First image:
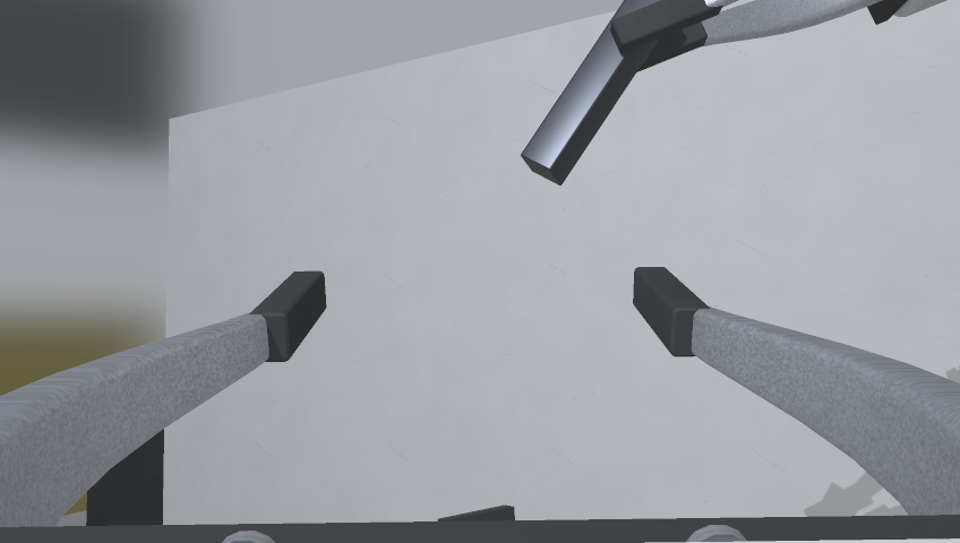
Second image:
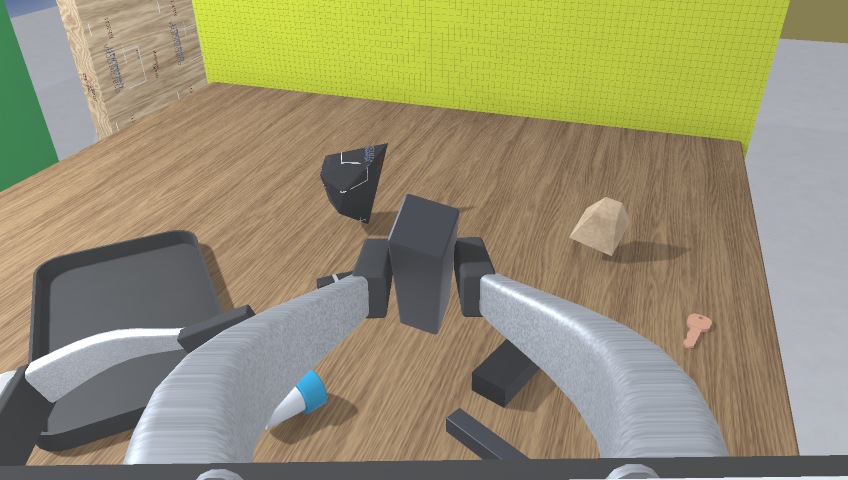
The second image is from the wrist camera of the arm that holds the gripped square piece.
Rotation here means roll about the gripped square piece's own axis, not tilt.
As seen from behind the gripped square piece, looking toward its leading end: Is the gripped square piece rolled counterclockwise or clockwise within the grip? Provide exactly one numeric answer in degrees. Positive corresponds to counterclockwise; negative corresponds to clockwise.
-20
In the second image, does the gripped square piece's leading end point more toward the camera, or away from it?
Away
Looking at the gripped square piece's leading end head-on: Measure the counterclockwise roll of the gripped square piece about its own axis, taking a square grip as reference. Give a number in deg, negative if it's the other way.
+20
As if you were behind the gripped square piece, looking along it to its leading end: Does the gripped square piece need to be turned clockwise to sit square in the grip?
No
